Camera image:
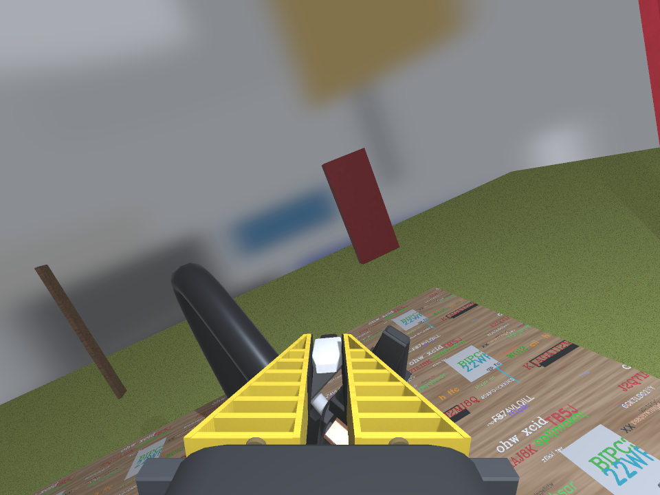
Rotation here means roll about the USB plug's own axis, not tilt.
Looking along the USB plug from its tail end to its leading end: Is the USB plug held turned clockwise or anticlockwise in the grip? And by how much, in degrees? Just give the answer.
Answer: 6° anticlockwise

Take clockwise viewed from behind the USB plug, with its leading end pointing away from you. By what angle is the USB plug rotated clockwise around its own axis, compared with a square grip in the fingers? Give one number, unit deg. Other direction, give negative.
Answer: -6

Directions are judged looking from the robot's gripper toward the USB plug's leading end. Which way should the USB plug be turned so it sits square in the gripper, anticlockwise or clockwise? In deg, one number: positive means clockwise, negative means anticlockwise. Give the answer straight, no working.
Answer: 6
